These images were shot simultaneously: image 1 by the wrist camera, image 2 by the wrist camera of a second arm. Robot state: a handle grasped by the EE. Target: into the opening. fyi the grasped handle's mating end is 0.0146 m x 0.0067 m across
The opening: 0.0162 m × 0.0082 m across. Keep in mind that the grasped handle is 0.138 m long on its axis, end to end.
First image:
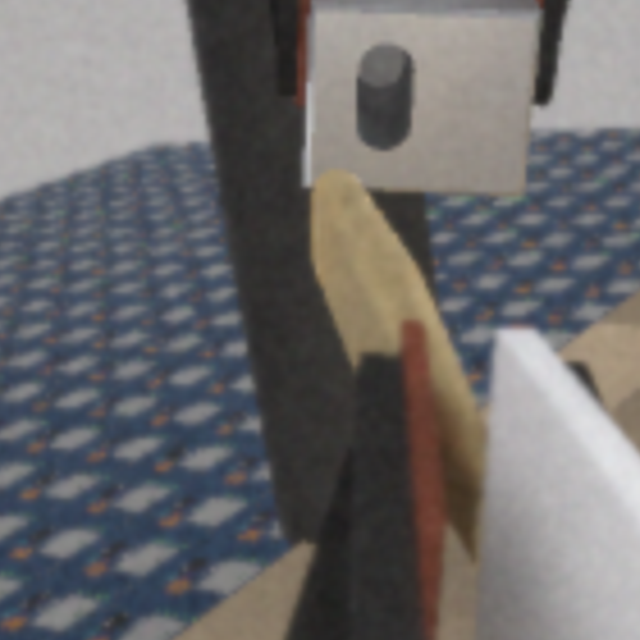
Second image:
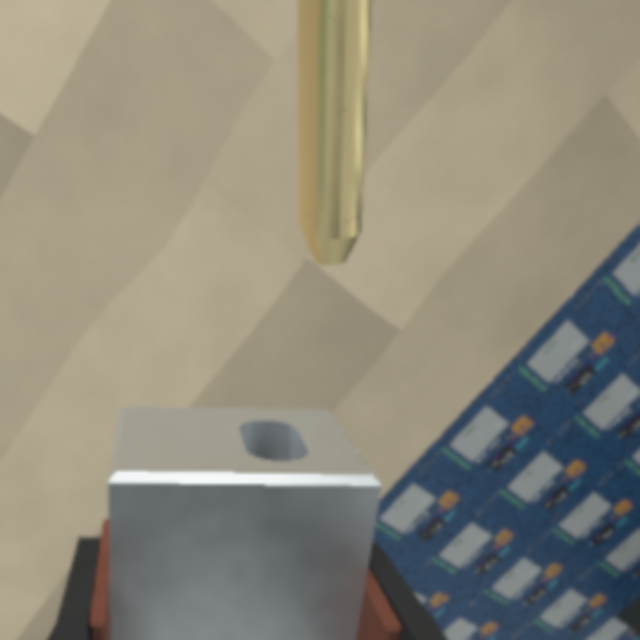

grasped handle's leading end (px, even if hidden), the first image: (332, 217)
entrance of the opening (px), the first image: (384, 97)
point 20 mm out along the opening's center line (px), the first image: (387, 139)
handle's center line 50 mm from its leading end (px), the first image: (390, 327)
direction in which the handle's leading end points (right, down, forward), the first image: [-0.11, -0.28, 0.95]
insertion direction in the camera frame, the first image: [0.02, -0.41, 0.91]
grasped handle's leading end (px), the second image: (327, 256)
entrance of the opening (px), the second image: (272, 439)
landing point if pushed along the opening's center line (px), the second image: (309, 416)
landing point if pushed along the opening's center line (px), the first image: (334, 162)
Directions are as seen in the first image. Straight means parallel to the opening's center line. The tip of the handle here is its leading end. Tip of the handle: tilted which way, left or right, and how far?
7.6° to the left
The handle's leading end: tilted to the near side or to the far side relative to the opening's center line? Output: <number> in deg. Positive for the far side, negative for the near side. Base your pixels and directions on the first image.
7.6
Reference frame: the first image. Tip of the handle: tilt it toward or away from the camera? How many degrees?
Toward, 7.6°
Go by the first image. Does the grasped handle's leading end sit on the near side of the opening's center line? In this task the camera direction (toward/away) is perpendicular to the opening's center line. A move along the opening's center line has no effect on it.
no
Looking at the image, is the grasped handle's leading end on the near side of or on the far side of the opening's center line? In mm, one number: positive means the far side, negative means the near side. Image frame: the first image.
9.9
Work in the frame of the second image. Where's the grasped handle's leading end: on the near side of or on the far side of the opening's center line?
far side
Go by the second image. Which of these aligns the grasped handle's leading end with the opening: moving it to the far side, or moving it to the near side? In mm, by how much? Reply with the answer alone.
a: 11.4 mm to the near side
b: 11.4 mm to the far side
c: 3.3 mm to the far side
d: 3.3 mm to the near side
a
